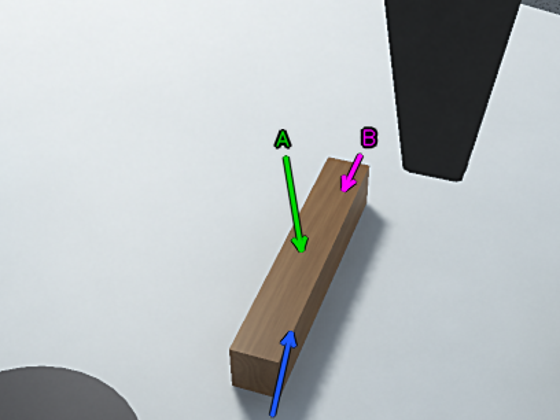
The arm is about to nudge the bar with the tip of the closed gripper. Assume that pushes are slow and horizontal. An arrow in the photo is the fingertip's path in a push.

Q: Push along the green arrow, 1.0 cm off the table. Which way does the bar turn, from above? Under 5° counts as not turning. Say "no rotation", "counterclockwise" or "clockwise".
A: clockwise
